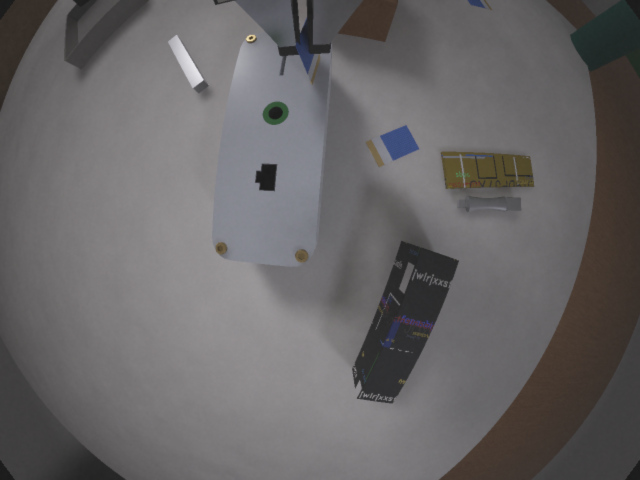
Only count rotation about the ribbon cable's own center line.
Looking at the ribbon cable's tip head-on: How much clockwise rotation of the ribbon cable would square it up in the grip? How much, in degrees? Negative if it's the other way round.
17
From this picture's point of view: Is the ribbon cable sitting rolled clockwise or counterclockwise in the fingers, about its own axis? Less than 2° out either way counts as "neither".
clockwise
